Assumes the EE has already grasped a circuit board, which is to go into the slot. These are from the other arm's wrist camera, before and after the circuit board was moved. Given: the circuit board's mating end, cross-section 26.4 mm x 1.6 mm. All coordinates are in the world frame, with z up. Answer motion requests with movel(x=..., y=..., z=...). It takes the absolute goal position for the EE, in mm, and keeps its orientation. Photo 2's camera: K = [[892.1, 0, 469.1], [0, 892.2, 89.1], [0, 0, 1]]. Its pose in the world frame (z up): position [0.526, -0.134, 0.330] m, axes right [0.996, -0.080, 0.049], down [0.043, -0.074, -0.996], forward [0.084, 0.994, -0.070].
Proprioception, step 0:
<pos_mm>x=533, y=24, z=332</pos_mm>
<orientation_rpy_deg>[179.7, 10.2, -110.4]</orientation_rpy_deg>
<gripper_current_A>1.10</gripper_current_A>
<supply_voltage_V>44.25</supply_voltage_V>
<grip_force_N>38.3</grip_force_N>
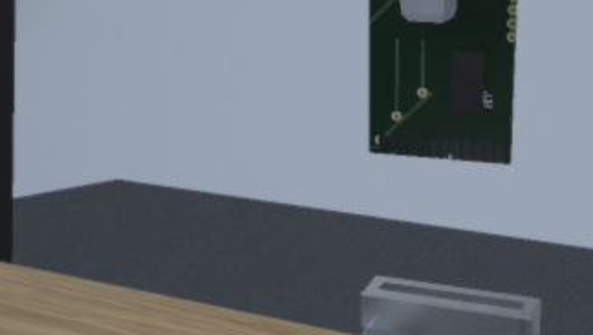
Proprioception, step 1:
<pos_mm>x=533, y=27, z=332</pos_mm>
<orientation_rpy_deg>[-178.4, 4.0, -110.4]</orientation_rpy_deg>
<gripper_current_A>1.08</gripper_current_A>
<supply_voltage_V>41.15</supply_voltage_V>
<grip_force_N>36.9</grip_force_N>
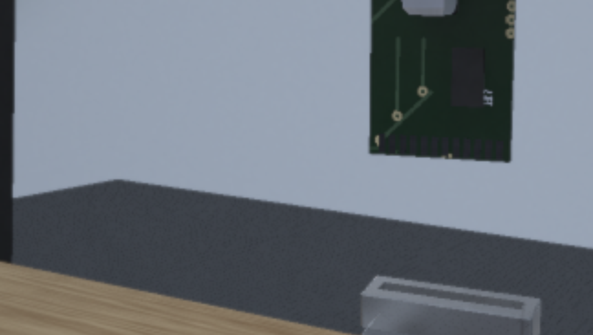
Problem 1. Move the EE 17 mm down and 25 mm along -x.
movel(x=508, y=27, z=315)
